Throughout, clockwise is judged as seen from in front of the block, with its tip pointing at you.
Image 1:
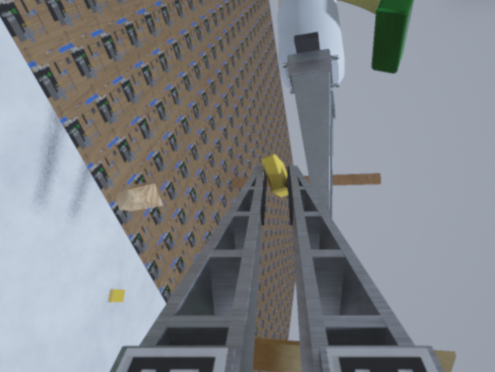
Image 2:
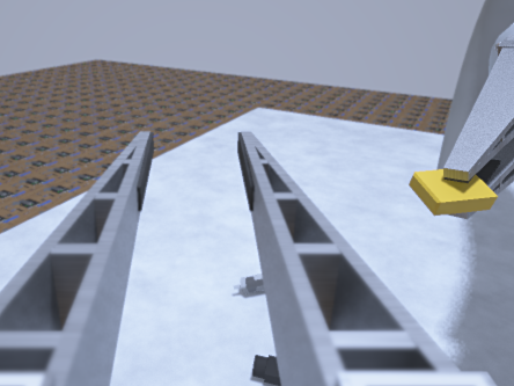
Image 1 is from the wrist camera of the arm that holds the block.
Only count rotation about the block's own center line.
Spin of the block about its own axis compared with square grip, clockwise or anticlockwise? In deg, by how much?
18° clockwise
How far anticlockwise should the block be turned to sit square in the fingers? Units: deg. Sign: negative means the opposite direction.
18
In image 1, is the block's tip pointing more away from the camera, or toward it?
away
